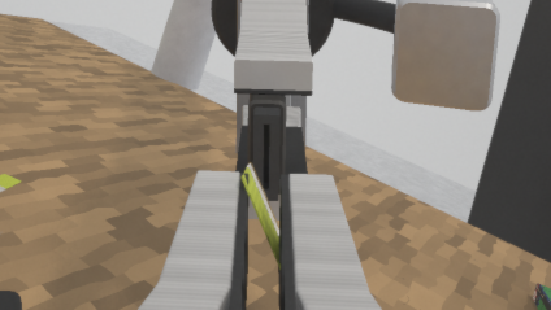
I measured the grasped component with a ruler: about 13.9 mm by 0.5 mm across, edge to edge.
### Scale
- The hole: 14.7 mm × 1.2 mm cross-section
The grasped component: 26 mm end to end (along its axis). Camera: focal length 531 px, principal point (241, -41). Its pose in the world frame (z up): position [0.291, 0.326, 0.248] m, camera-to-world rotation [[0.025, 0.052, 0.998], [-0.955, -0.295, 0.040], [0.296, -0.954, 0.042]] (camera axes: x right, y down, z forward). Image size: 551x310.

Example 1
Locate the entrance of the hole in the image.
(266, 158)
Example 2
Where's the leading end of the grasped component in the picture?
(265, 196)
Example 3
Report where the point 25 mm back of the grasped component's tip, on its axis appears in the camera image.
(261, 221)
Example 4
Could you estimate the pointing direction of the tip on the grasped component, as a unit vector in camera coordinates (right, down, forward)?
[0.06, 0.28, 0.96]
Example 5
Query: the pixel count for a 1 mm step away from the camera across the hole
4.5
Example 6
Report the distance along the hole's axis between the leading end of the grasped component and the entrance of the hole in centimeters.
1.2 cm
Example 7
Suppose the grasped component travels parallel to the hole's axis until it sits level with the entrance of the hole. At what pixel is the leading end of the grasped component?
(265, 168)
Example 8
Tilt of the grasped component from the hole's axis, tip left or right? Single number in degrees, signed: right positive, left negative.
1
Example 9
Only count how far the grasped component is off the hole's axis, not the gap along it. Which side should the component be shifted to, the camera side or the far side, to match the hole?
The camera side, 2 mm.
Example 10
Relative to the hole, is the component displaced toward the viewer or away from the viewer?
Away from the viewer
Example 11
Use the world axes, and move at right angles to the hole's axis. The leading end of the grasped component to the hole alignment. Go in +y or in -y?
+y
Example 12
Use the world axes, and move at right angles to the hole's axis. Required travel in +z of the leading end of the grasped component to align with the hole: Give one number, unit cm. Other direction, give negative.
0.2
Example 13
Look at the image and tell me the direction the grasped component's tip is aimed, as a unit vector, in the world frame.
[0.97, -0.11, -0.21]
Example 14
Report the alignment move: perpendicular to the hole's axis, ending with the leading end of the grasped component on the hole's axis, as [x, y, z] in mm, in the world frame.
[-0.3, 0.6, 2.4]
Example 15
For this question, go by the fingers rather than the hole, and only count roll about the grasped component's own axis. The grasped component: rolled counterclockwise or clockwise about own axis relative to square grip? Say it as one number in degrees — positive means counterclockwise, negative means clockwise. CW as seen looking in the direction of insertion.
26
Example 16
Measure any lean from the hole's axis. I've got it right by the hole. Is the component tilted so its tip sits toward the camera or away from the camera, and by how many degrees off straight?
Tip away from the camera, 19°
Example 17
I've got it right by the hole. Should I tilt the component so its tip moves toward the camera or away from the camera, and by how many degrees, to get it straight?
Tip toward the camera, 19°
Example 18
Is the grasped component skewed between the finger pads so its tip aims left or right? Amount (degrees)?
Right, 1°
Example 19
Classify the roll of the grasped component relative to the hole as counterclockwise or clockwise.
Counterclockwise
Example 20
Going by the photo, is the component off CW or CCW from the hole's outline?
It's off 26° CCW.
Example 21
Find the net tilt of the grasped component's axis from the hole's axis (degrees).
19°
